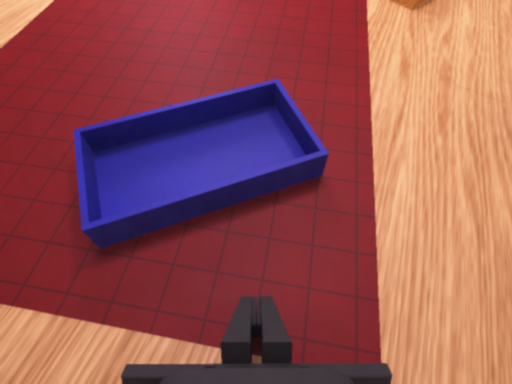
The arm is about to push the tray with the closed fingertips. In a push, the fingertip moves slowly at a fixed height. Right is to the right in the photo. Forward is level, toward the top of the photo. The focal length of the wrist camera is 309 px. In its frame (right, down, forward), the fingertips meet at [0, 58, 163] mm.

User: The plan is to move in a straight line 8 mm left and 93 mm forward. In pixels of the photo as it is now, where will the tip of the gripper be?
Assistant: [245, 164]

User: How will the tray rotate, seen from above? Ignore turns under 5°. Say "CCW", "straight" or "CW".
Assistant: CCW
